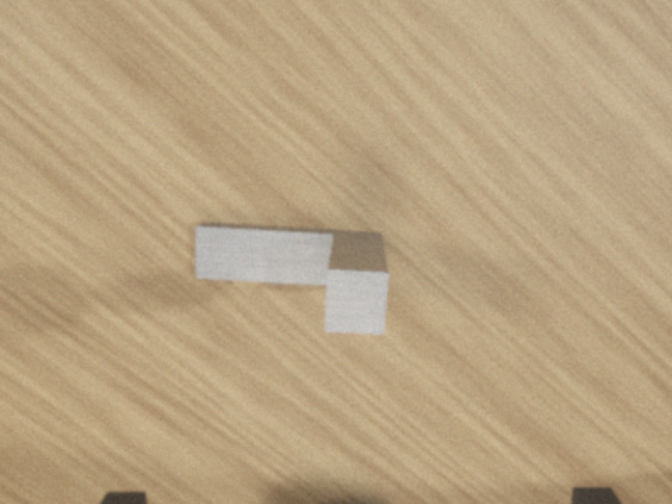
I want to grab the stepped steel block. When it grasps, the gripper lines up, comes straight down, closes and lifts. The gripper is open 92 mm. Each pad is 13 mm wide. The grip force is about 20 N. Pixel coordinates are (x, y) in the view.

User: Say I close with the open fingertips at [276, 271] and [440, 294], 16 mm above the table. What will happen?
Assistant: It's held firmly, and lifts cleanly.
